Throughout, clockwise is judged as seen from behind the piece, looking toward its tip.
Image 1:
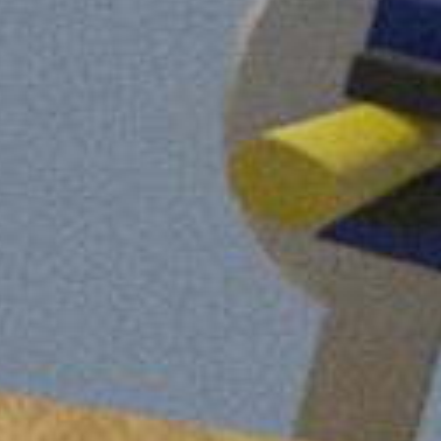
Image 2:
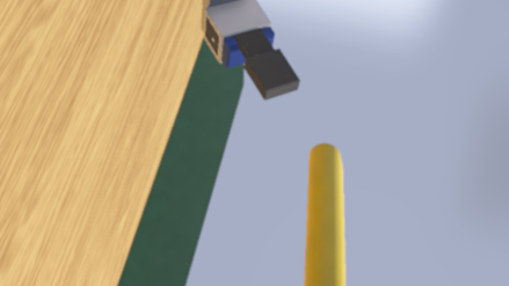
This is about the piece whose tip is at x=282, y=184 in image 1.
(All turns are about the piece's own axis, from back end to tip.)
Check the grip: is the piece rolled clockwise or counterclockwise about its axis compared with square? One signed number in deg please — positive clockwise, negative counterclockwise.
-12
